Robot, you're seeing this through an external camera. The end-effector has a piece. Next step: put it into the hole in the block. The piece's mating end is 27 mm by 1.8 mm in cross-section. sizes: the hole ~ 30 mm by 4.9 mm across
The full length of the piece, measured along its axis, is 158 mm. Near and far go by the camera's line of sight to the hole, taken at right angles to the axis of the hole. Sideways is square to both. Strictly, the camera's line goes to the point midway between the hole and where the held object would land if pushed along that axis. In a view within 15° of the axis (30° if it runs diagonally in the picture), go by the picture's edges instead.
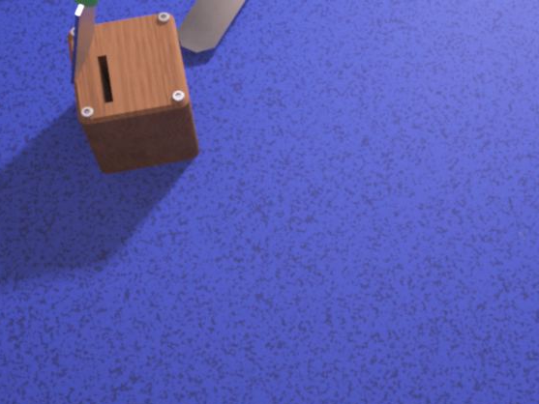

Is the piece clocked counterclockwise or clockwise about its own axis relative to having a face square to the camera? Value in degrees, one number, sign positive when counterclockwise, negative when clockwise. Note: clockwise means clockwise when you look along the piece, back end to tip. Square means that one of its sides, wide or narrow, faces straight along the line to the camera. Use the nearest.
-15.0
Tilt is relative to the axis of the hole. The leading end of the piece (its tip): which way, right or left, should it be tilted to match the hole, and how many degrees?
Right, 11.6°
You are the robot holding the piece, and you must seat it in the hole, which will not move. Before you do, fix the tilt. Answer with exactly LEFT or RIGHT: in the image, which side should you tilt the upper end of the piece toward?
LEFT
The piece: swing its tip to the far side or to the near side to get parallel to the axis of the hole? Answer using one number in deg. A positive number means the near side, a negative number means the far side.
11.8
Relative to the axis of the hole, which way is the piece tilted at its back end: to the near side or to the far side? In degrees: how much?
11.8° to the near side
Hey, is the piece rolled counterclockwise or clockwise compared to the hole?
Clockwise
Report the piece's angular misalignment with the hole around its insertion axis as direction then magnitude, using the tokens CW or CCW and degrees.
CW 26.6
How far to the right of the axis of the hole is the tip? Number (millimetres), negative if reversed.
-10
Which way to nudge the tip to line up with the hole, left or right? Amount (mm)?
10 mm right
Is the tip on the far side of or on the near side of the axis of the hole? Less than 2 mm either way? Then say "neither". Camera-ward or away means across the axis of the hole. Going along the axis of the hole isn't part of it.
Near side
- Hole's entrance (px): (105, 78)
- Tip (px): (81, 68)
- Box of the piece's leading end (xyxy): [76, 59, 85, 77]
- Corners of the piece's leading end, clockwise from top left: (83, 59), (85, 60), (78, 77), (76, 76)
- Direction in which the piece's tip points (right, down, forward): [-0.26, 0.28, 0.92]
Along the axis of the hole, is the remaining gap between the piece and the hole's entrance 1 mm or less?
No
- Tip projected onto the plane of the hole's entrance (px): (89, 89)
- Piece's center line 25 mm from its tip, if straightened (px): (69, 38)
